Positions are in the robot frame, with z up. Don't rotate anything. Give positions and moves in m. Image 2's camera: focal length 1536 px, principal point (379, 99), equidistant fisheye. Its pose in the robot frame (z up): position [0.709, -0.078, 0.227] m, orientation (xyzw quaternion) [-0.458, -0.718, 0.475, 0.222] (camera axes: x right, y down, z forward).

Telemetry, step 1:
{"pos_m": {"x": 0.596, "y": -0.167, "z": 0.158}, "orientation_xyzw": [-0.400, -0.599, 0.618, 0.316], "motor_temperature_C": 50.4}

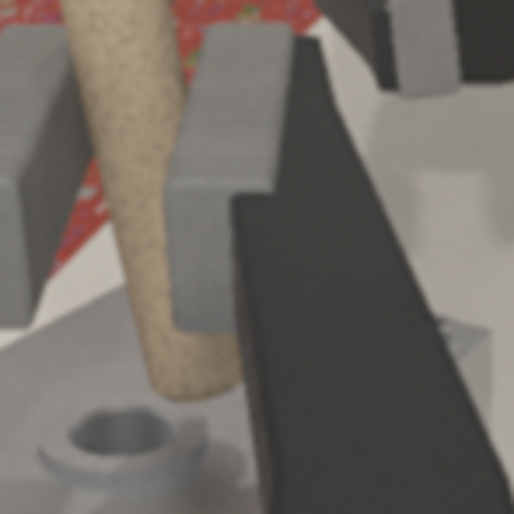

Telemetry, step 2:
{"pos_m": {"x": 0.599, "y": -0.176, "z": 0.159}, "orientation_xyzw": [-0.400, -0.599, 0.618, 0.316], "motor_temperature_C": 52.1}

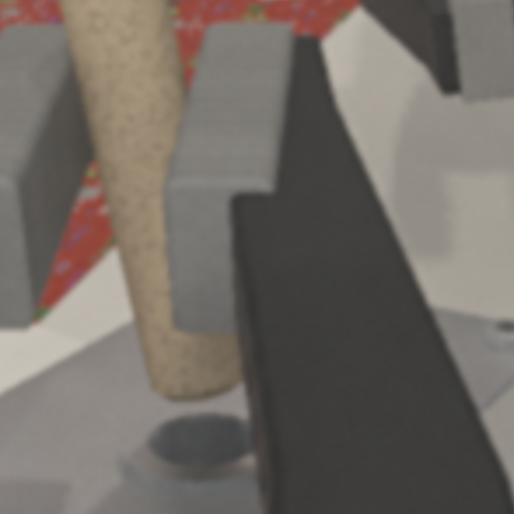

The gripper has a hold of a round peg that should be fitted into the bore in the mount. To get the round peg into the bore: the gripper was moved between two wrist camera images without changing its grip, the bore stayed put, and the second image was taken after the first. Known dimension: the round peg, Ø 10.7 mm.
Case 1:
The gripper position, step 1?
{"x": 0.596, "y": -0.167, "z": 0.158}

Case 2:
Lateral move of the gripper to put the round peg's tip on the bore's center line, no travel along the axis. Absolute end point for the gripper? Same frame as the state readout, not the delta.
{"x": 0.601, "y": -0.174, "z": 0.160}
